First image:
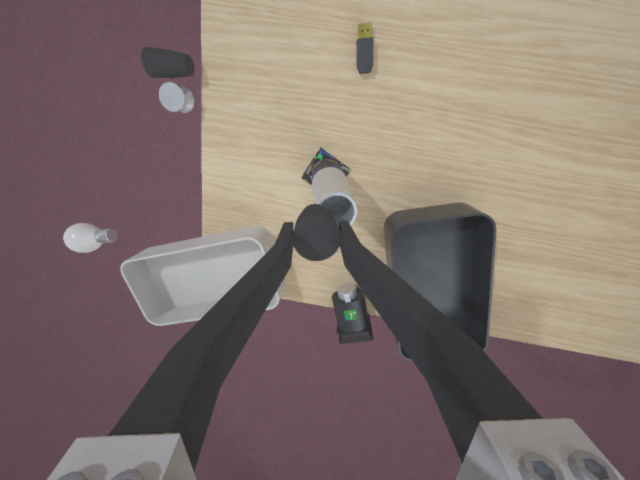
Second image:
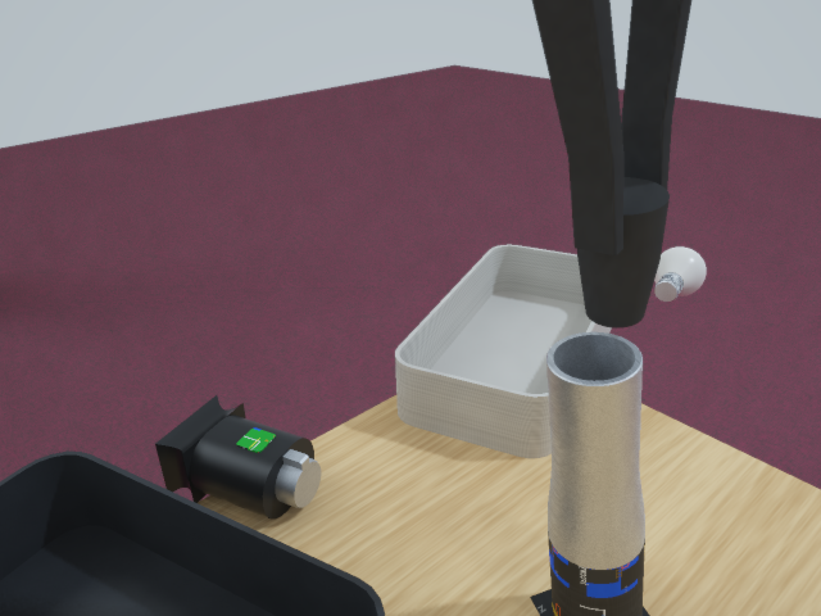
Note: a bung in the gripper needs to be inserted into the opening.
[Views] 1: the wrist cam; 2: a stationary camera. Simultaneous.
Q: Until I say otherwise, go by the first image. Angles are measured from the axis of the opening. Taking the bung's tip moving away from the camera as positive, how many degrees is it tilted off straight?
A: 3°
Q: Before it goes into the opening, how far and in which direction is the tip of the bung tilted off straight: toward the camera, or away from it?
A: 3° away from the camera
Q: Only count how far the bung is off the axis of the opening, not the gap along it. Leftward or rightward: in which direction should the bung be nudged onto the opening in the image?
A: Rightward
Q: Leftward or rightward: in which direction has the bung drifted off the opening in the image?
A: Leftward
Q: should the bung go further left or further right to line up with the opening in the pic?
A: further right
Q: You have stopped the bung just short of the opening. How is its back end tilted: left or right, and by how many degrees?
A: Right, 2°
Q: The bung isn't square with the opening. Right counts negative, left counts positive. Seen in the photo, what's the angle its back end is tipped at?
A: -2°
